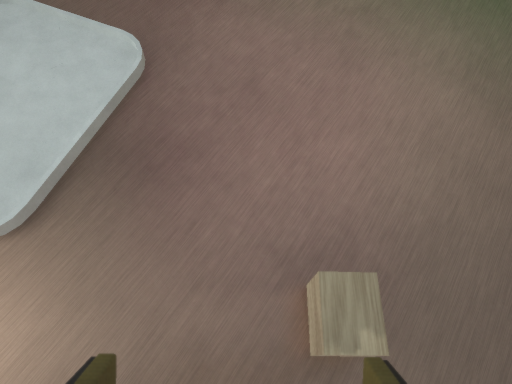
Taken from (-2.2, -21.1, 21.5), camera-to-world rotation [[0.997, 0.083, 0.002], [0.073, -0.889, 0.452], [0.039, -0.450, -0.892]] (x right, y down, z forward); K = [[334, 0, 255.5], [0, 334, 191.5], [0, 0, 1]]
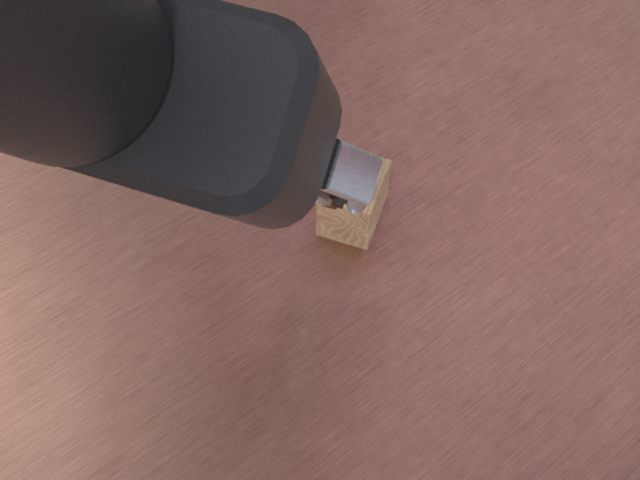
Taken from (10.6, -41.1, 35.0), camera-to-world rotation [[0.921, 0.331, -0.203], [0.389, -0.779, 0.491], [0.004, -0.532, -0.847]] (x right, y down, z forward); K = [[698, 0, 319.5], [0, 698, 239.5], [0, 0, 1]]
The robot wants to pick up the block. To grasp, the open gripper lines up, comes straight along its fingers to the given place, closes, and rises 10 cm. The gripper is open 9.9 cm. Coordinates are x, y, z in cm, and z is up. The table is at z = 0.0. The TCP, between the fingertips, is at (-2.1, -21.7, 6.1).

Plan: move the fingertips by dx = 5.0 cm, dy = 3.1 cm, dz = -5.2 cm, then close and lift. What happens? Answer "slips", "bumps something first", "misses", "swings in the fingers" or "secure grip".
secure grip

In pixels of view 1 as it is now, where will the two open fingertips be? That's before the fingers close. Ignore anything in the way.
(246, 318) and (414, 321)

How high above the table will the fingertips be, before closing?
0.9 cm

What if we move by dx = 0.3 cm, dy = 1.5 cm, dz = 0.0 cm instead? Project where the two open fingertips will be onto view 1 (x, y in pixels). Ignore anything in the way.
(132, 333) and (365, 337)

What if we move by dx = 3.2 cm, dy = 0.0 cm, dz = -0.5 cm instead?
(197, 380) and (433, 383)

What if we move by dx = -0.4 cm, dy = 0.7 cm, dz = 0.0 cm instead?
(111, 355) and (351, 359)

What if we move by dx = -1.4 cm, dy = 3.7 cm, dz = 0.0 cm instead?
(107, 278) and (326, 282)
